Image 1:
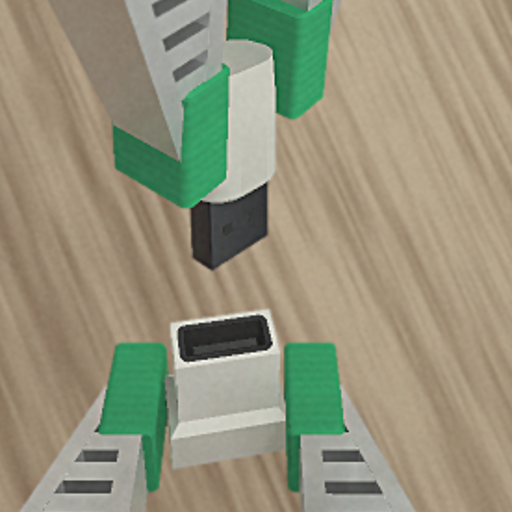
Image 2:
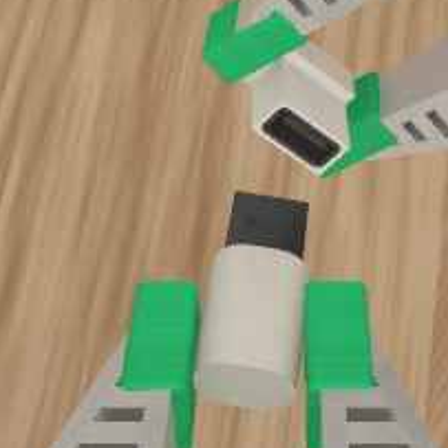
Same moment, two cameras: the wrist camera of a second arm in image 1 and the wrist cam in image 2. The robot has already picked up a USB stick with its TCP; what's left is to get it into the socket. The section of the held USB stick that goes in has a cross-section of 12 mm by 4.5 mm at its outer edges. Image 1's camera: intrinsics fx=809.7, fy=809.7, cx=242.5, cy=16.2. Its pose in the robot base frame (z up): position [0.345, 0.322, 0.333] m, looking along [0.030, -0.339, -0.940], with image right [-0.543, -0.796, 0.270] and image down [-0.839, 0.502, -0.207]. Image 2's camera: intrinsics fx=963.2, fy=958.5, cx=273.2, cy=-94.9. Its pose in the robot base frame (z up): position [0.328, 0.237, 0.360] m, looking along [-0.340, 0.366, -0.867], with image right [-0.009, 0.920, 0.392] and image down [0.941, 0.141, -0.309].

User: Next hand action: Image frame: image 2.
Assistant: Tilt the USB stick's back end 7 degrees to the right and 7 degrees nearer to the camera, pivoting on its tip. Roll it 35 degrees clockwise, as seen from its back end. Shift the USB stick 5 mm to the right and 3 mm nearer to the camera. Then push it straight in.
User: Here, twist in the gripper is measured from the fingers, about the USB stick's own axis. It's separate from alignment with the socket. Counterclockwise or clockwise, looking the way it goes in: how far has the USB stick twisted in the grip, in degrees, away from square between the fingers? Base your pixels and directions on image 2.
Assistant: clockwise, 7 degrees
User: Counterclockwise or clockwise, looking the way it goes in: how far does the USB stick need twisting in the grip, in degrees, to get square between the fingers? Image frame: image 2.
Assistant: counterclockwise, 7 degrees
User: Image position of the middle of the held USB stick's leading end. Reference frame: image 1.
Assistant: [230, 247]
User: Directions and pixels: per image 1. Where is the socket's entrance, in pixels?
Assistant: [224, 337]
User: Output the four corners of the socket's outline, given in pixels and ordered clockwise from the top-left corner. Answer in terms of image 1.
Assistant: [182, 330], [260, 319], [266, 345], [185, 357]
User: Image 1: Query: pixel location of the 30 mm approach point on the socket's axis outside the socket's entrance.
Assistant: [222, 189]
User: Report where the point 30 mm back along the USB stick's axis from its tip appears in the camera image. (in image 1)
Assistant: [226, 64]
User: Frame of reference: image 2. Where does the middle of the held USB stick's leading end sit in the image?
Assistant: [270, 204]
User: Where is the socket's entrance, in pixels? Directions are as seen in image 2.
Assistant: [301, 138]
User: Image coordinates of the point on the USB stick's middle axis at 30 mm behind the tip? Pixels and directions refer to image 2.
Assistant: [244, 380]
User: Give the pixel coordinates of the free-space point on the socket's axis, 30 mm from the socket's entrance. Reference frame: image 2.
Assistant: [308, 272]
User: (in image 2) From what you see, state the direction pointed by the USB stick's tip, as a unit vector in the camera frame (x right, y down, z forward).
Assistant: [0.11, -0.53, 0.84]
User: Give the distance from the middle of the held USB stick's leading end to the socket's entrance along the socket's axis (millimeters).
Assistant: 13 mm
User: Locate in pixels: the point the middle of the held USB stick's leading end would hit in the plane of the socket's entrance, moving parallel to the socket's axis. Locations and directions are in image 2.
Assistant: [270, 152]
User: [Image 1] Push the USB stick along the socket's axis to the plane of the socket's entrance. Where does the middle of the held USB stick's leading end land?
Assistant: [231, 305]
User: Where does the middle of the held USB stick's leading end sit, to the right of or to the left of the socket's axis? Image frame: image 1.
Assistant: right
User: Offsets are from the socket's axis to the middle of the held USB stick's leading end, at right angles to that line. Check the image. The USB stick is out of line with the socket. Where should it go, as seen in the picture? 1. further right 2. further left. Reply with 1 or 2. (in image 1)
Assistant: 2
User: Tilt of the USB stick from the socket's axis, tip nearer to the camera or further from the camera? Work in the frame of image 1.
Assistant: nearer
